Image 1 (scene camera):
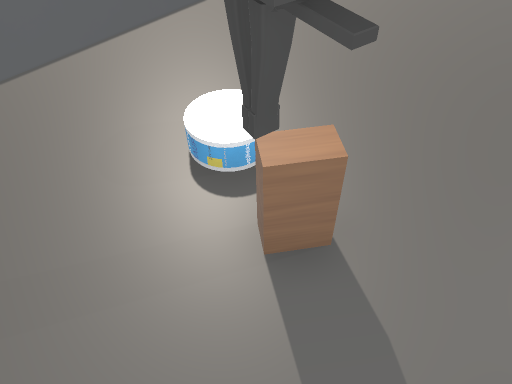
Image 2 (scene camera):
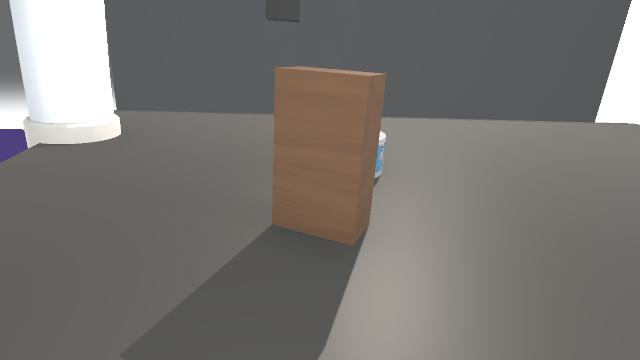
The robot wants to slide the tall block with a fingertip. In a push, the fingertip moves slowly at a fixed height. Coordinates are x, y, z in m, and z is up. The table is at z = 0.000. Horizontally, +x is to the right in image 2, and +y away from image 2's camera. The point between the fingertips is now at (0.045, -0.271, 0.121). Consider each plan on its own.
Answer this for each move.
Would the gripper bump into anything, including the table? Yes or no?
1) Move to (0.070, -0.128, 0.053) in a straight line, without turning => No
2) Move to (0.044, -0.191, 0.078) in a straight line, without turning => No
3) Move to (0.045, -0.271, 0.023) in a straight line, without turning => Yes
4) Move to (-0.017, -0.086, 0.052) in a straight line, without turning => No
